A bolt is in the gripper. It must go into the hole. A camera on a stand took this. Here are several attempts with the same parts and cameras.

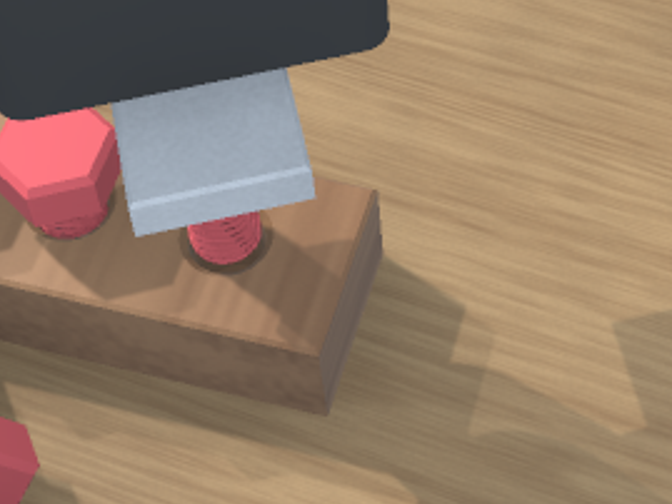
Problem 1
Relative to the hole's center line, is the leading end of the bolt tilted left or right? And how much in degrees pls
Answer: 0 deg

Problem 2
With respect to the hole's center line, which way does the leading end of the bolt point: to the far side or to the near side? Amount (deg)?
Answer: 0 deg
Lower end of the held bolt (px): [226, 235]

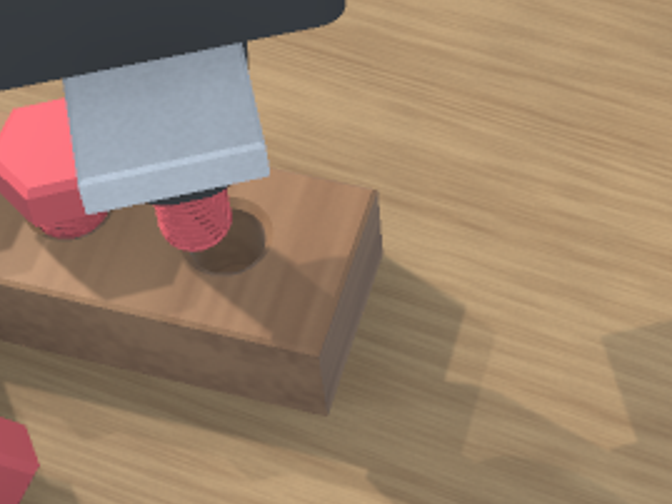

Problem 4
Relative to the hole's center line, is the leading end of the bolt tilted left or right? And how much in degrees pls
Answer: 0 deg

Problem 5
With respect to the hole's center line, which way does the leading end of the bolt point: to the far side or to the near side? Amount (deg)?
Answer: Far side, 2 deg
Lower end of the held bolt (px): [196, 222]

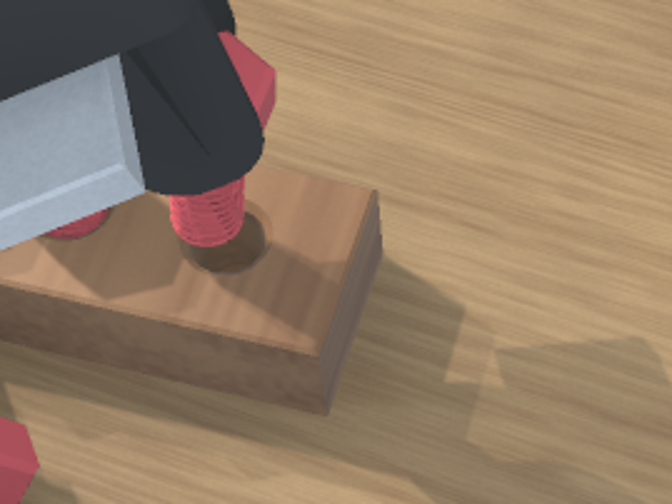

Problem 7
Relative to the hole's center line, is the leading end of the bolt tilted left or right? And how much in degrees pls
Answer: Left, 6 deg

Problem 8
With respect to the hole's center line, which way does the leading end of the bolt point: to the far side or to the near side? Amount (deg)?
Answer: Near side, 1 deg
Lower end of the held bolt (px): [207, 219]

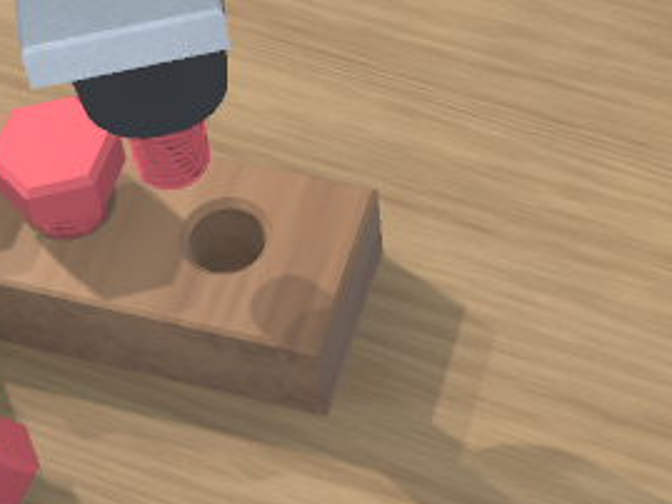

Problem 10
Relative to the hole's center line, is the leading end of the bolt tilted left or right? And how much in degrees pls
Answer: 0 deg

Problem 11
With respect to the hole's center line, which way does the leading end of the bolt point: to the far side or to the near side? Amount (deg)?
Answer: Far side, 3 deg
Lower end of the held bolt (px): [172, 160]

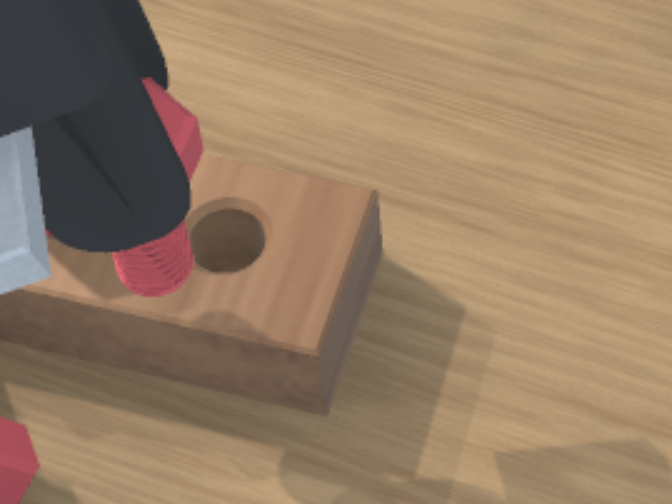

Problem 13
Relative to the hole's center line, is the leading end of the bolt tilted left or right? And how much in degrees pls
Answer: 0 deg

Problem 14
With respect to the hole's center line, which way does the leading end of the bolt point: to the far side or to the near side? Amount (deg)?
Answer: 0 deg
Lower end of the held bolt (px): [156, 266]
